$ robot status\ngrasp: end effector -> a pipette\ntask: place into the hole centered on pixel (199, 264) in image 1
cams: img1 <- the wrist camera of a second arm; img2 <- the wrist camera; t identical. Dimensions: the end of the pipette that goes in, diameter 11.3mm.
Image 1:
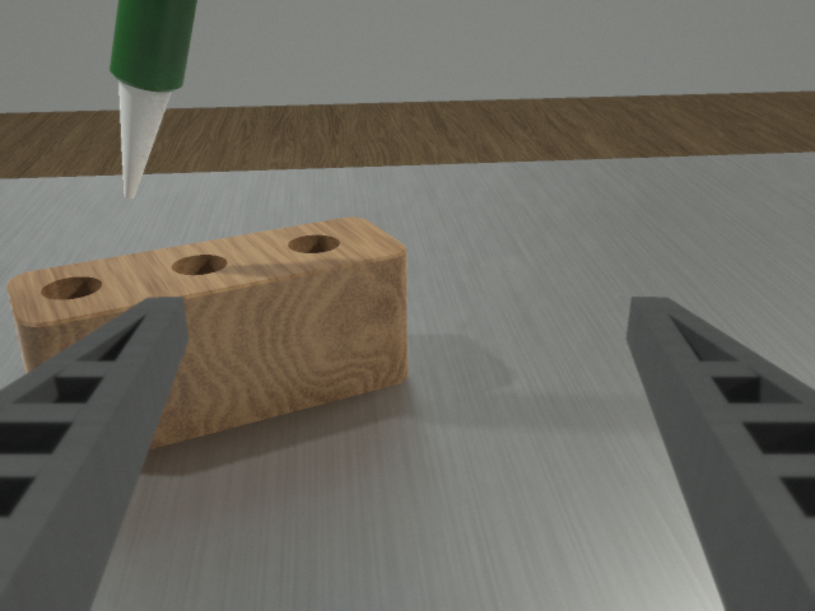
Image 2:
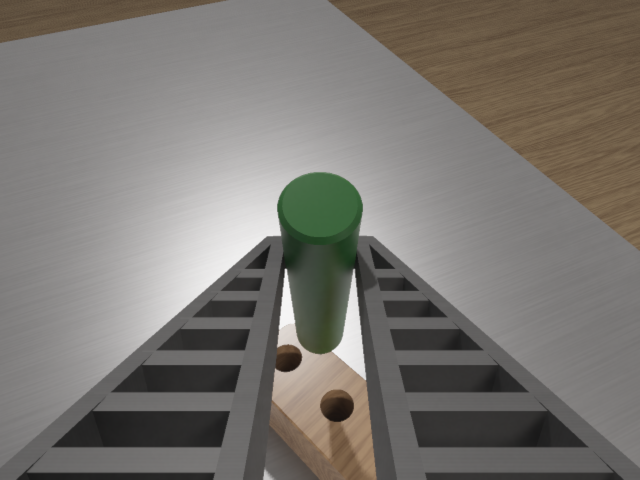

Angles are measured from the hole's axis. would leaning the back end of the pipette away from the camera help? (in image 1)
yes

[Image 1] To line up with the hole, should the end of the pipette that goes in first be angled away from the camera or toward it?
toward

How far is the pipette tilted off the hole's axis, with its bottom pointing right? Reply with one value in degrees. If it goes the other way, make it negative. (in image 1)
-15

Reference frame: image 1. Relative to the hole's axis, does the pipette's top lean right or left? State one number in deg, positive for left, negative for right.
-15

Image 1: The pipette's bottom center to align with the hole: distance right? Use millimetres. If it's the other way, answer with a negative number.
13.7

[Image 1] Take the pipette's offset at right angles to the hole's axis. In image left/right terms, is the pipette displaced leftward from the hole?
Yes
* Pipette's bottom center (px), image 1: (129, 196)
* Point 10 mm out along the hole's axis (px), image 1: (195, 224)
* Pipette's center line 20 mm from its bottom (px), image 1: (141, 112)
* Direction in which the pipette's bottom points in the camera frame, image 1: [-0.27, 0.86, 0.44]
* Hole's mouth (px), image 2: (337, 405)
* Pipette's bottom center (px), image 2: (320, 352)
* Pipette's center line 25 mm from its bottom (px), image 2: (320, 333)
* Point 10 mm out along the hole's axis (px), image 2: (336, 393)
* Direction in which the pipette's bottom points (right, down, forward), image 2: [0.00, 0.46, 0.89]
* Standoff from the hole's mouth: 17.5 mm
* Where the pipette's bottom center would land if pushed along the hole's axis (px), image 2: (321, 375)
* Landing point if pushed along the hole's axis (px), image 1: (139, 267)
